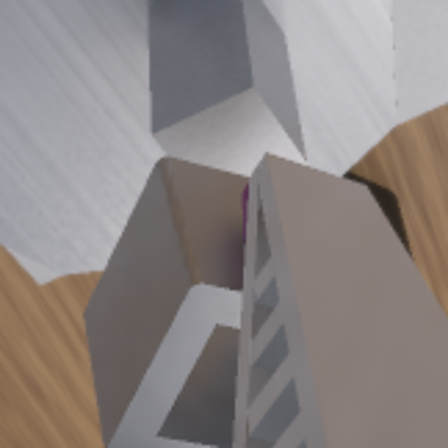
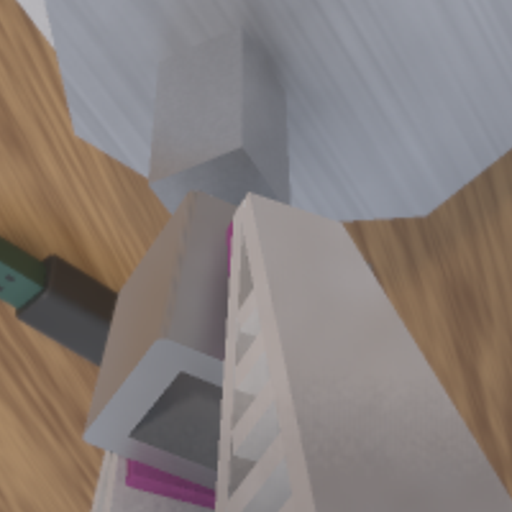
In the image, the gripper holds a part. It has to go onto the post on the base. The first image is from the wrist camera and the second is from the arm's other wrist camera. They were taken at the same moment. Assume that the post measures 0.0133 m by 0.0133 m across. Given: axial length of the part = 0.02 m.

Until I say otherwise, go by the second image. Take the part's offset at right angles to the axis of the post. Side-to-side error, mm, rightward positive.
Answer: 3 mm
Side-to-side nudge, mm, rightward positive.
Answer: -3 mm
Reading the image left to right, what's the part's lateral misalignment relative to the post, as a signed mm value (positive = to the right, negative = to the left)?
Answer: +3 mm
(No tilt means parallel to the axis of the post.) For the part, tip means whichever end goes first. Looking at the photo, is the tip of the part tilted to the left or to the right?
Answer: To the right.
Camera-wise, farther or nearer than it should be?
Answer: Nearer
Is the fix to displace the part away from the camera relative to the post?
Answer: Yes
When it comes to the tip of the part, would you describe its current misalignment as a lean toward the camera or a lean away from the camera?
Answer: Toward
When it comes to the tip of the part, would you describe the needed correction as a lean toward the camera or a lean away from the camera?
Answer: Away
